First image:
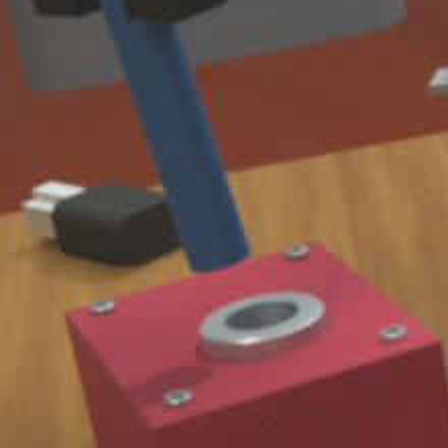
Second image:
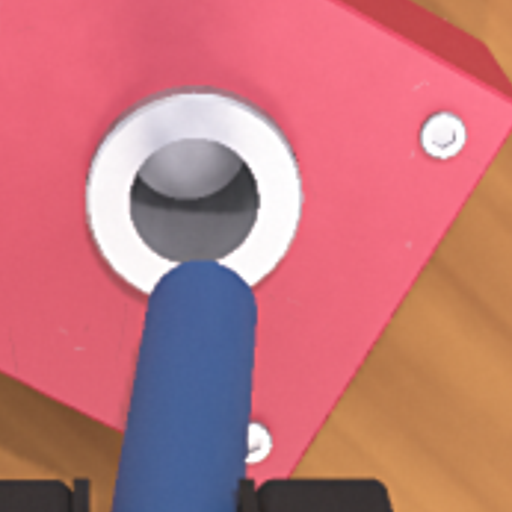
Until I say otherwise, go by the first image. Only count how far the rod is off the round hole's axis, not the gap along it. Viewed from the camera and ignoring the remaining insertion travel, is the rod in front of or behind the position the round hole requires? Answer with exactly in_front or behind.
in_front
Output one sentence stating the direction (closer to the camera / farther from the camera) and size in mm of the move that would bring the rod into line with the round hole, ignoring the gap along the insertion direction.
Move it 4 mm farther from the camera.
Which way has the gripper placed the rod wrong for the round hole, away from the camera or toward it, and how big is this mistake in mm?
Toward the camera, 4 mm.
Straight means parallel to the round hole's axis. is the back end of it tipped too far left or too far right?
left
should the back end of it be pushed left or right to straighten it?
right
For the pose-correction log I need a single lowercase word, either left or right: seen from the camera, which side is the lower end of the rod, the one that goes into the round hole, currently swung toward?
right
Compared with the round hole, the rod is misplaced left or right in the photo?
Left
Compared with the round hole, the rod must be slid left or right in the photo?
Right
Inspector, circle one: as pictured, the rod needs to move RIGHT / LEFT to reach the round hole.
Right
